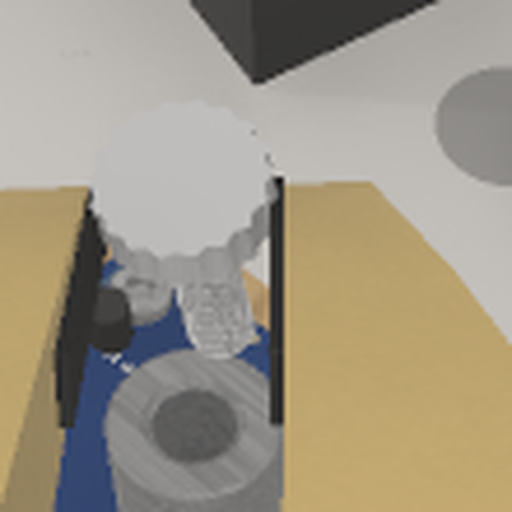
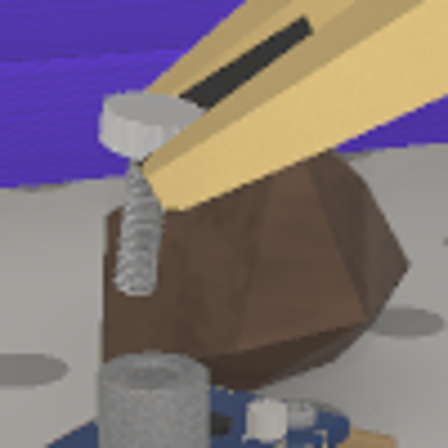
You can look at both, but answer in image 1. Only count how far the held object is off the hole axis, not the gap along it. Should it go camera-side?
Yes.
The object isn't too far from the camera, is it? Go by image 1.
Yes, it is.
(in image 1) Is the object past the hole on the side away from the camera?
Yes
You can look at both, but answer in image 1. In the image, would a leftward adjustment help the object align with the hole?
Yes
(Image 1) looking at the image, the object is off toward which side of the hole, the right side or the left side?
the right side
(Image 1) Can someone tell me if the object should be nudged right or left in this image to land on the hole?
It should be nudged left.
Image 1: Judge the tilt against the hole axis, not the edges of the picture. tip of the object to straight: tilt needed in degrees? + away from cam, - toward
-6°
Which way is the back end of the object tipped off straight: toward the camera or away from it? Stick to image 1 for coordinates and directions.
The back end is tipped toward the camera.
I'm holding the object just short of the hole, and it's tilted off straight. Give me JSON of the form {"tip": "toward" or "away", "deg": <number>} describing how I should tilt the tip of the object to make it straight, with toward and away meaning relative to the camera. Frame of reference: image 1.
{"tip": "toward", "deg": 6}
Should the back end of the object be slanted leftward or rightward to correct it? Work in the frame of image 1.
It should be slanted rightward.
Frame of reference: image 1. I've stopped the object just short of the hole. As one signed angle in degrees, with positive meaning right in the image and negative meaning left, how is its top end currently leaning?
-5°
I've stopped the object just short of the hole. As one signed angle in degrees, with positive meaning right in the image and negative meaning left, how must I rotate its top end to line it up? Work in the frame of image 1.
5°
